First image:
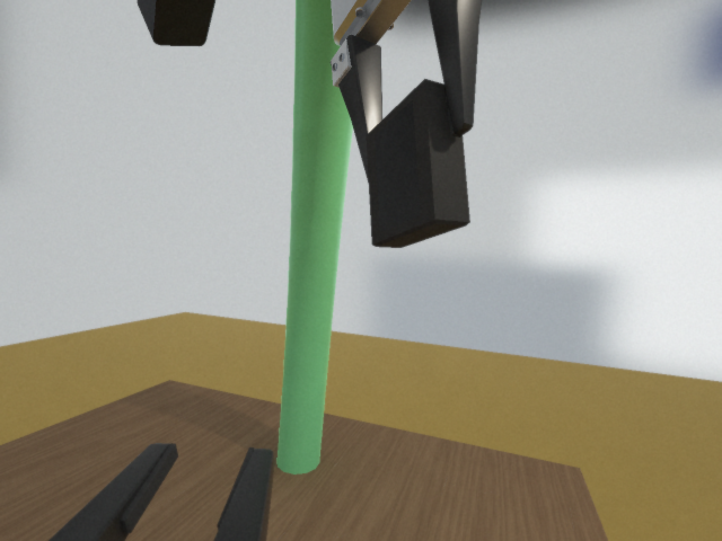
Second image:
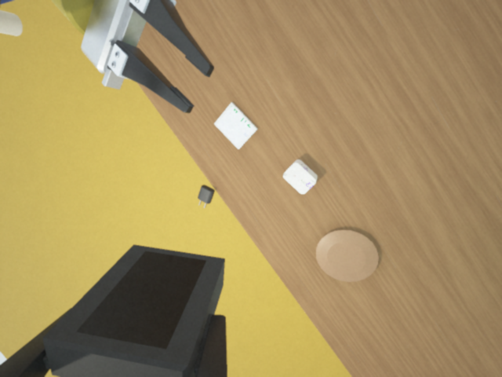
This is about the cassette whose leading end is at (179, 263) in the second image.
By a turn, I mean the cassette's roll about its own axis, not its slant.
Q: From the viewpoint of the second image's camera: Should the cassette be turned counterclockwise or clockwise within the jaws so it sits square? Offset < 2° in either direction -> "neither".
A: counterclockwise
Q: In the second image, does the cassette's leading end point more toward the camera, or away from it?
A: away
